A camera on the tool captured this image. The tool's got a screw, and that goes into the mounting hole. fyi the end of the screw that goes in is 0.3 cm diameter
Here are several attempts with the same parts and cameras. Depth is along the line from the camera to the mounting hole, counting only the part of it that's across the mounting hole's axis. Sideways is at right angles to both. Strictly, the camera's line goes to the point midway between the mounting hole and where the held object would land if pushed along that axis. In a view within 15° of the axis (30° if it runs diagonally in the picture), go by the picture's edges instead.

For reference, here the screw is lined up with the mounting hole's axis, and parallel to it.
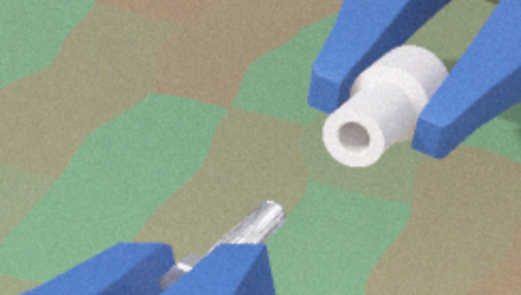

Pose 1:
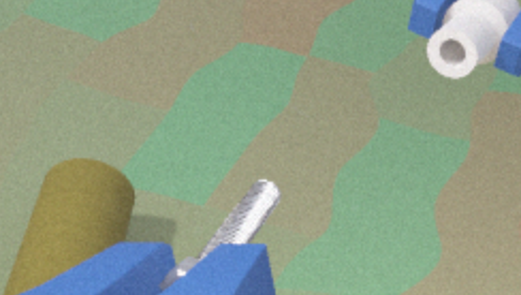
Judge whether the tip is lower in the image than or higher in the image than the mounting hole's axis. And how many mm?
Higher, 1 mm
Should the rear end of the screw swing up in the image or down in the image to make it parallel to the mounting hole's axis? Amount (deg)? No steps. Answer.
Up, 9 degrees
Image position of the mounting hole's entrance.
(452, 53)
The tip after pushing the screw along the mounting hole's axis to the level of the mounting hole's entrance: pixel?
(430, 48)

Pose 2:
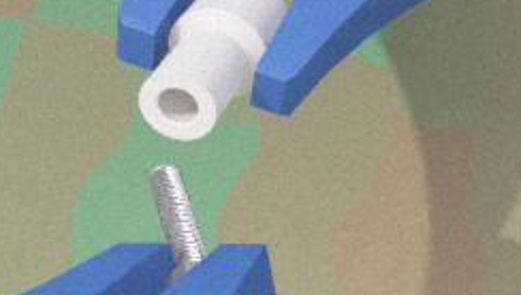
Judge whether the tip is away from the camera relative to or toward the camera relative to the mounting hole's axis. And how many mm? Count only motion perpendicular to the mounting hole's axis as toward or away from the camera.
Away, 3 mm
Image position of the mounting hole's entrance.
(177, 107)
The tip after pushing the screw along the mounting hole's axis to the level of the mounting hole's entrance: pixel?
(190, 141)
